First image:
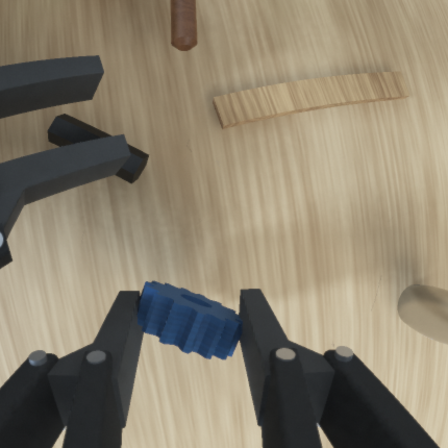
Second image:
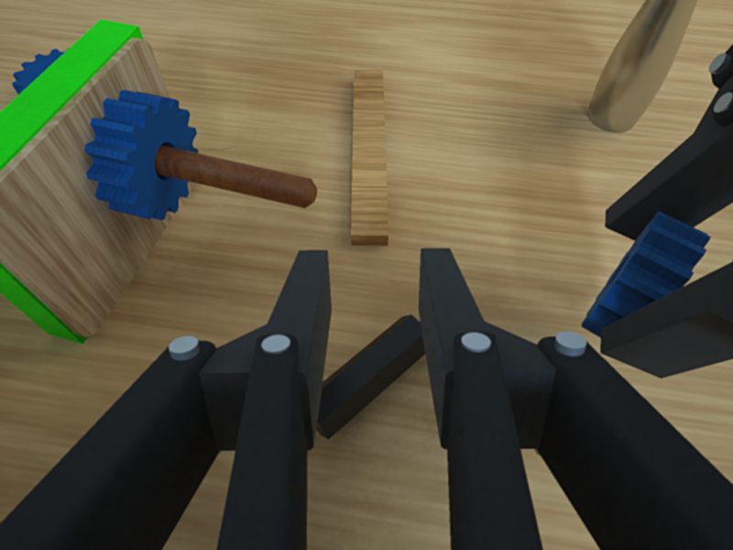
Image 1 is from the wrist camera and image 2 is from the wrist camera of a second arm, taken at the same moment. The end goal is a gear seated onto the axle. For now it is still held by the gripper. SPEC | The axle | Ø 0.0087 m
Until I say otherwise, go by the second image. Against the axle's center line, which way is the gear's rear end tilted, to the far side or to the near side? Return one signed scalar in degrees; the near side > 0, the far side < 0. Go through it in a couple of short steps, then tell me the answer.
If it were straight, the gear would be seen about 108° from end-on
It's seen about 93° from end-on
Its rear end leans 108 - 93 = 15° to the near side, so its leading end points to the far side
=> 15
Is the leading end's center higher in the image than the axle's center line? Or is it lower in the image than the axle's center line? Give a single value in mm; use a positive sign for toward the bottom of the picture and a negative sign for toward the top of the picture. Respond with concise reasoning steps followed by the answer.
Leading end at (618, 270), axle at (314, 194)
Gap along the axis ≈ 85.6 mm
Pushed straight on, it lands at (318, 201)
Its miss has a component of 5.7 px toward the bottom of the picture
Scale that way ≈ 3.48 px/mm
Offset = 5.7 / 3.48 = 1.6 mm
=> 1.6
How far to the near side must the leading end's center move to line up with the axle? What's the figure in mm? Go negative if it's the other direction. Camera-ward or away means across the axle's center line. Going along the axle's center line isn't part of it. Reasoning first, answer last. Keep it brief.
The second image: leading end at (618, 270), axle at (314, 194)
The first image: leading end at (196, 300), axle at (184, 47)
Let g be the gap along the axis, d the offset away from the second image's camera, and s the offset downward in the second image
s ≈ 1.7 mm
In the second image it looks 83.8 mm out along the axis: 0.96 g + 0.28 d = 83.8
In the first image it looks 2.2 mm across the axis (right is positive): 0.63 d - 0.77 s = 2.2
Solving: g = 85.7 mm, d = 5.6 mm
=> 5.6
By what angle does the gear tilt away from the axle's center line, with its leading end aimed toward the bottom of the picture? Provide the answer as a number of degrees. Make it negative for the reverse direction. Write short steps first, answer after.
Leading end at (618, 270)
10 mm back along its center line: (654, 289)
If it were straight, that would be at (657, 279)
The difference has a component of 10.6 px toward the bottom of the picture
At about 3.81 px/mm, that's 10.6 / 3.81 = 2.8 mm
Its rear end leans asin(2.8 / 10) = 16° that way, so its leading end points toward the top of the picture
=> -16
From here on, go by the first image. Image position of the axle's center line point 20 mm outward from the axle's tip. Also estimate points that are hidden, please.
(185, 100)
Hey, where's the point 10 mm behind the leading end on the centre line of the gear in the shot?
(185, 328)
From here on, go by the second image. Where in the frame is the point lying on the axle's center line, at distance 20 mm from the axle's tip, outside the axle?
(382, 210)
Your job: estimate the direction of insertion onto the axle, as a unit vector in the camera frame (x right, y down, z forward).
[-0.96, -0.24, 0.15]
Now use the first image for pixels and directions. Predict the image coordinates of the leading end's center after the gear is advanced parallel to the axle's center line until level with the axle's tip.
(191, 55)
